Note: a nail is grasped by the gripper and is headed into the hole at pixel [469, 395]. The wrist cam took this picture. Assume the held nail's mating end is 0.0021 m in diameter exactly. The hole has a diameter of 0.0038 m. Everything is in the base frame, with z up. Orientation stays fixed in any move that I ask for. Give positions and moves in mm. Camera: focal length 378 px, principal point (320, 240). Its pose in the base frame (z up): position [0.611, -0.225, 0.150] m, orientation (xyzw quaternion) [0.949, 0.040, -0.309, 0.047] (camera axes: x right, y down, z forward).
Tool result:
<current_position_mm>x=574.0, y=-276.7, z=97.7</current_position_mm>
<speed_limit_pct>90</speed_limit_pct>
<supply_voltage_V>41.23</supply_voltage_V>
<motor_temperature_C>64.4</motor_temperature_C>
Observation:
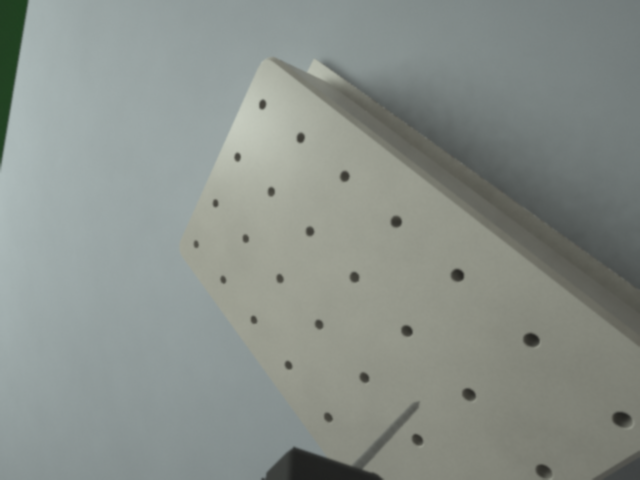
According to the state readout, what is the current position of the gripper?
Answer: x=574.0, y=-276.7, z=97.7

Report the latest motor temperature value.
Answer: 64.4 C

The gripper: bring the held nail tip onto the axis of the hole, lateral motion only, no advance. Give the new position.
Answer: x=583.8, y=-277.0, z=97.7

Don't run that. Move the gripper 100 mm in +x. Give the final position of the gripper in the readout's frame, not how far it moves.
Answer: x=674.0, y=-276.7, z=97.7
